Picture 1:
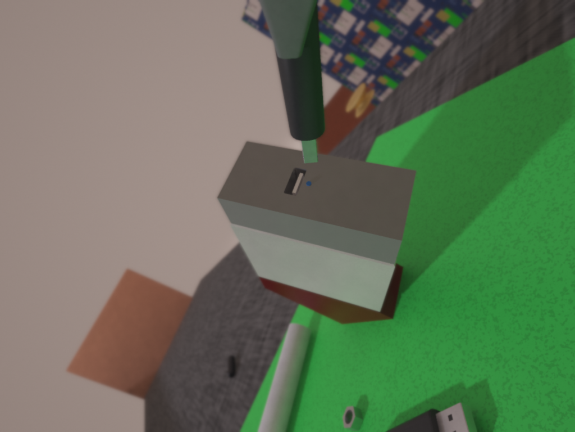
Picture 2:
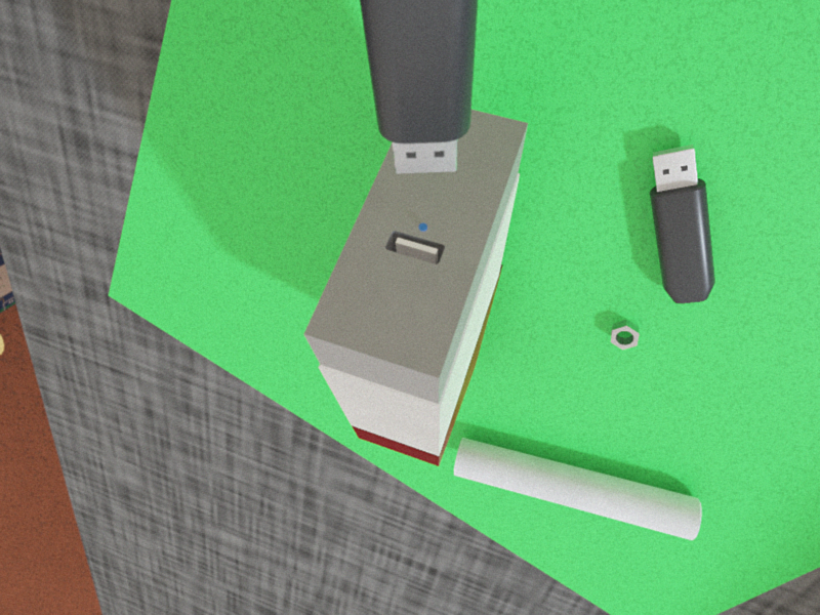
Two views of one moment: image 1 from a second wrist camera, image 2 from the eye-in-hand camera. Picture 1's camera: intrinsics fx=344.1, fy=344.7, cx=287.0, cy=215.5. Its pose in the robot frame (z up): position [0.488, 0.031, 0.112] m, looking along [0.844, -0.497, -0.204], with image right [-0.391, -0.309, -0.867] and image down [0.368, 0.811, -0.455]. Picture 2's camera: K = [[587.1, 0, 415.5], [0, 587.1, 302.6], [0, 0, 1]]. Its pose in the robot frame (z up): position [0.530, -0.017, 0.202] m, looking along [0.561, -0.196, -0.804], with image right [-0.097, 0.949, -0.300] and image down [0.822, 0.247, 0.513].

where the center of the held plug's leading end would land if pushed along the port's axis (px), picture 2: (427, 219)
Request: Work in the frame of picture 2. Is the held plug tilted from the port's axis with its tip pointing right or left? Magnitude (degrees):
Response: 1° right
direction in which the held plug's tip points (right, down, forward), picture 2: [0.04, 0.42, 0.91]
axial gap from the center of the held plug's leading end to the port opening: 20 mm
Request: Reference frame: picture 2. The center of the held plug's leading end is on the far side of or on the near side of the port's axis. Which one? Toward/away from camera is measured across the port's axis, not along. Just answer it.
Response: far side
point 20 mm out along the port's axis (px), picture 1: (288, 145)
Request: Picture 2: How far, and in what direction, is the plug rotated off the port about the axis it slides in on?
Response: 20 degrees counterclockwise
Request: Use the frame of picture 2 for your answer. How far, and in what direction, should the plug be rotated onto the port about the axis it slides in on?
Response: 20 degrees clockwise
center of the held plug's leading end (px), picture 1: (310, 149)
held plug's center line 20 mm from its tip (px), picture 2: (422, 88)
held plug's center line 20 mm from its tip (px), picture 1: (304, 100)
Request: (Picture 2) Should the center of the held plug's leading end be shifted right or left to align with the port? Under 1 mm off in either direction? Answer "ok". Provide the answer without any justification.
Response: left
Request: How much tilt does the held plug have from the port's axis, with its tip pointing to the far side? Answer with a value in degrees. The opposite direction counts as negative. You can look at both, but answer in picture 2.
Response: 0
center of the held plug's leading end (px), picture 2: (425, 164)
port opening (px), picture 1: (295, 181)
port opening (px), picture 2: (415, 247)
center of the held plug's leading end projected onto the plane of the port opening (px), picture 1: (314, 185)
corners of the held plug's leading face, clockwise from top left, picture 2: (395, 156), (455, 153), (456, 172), (395, 174)
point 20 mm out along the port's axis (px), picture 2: (411, 195)
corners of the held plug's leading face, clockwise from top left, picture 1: (302, 136), (316, 135), (318, 162), (304, 163)
